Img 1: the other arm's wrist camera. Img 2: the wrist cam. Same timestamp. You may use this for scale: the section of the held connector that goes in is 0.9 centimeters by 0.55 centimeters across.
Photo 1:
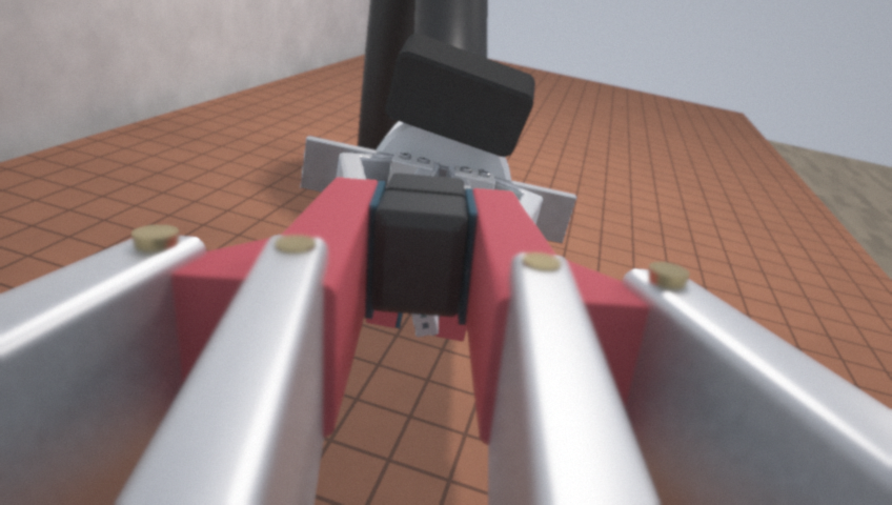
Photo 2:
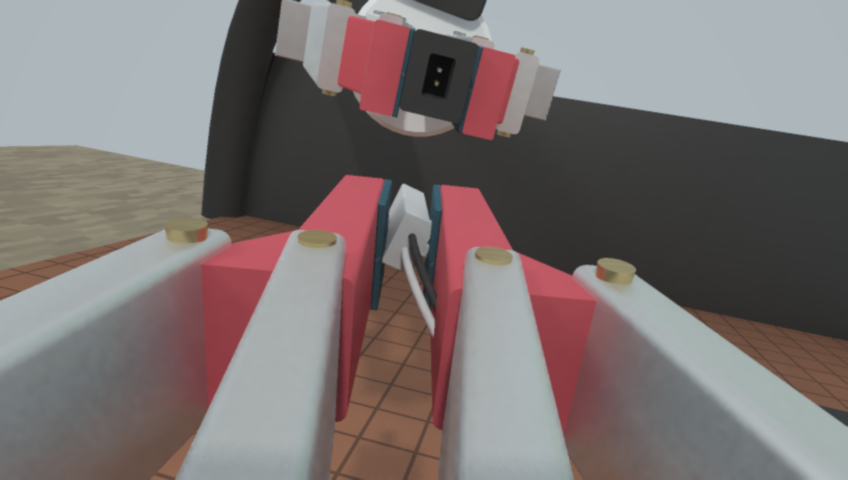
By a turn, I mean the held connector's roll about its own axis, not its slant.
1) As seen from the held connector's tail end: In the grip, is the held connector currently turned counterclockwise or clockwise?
Clockwise
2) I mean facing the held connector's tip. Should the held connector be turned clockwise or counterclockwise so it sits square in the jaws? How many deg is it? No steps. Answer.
Clockwise, 21°
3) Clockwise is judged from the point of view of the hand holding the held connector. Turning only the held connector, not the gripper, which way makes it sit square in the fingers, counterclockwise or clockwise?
Counterclockwise
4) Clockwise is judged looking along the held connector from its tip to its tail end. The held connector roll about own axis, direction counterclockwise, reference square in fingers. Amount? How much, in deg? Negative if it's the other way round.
21
